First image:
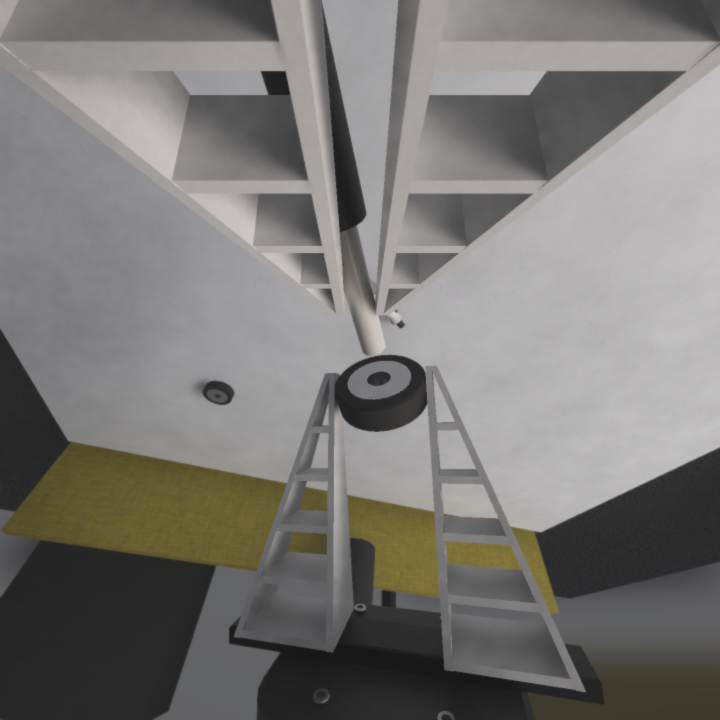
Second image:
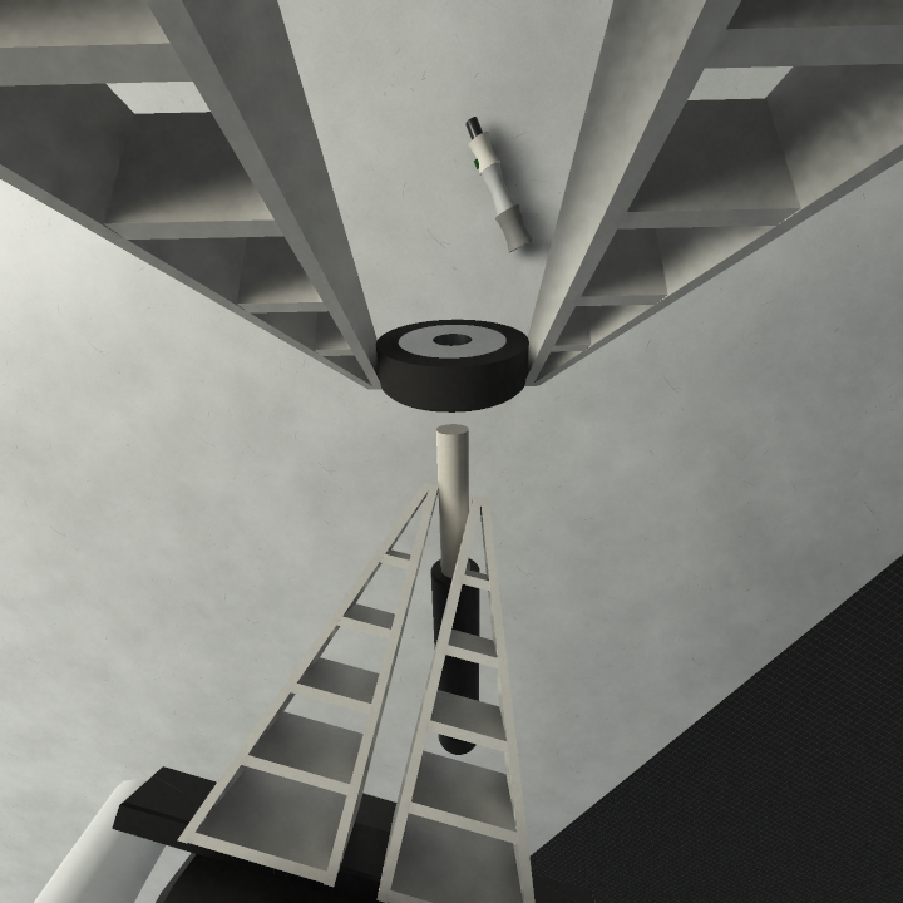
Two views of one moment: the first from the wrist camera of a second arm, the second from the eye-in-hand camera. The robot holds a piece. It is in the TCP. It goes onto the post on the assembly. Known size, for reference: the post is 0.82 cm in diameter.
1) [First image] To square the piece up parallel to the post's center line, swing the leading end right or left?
Left
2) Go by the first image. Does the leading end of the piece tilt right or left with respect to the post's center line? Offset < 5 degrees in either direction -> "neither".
neither
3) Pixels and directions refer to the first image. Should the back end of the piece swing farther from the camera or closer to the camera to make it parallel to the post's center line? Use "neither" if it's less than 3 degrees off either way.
Farther
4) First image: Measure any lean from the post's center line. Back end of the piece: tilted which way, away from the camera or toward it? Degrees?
Toward the camera, 10.1°
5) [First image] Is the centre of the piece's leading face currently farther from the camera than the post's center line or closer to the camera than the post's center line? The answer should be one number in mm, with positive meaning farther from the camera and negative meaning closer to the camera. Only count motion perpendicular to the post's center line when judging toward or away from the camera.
-2
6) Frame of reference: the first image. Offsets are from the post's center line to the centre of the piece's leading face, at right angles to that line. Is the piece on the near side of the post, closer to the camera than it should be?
Yes
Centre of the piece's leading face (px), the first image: [378, 378]
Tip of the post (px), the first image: [373, 347]
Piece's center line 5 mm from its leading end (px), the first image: [381, 389]
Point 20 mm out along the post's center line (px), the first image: [384, 386]
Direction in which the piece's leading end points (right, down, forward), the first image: [-0.20, -0.83, -0.52]
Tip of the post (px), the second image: [452, 429]
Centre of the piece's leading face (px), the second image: [453, 381]
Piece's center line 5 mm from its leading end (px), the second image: [452, 360]
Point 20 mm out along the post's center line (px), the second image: [450, 348]
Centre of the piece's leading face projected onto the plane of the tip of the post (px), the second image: [454, 432]
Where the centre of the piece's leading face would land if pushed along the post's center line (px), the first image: [371, 352]
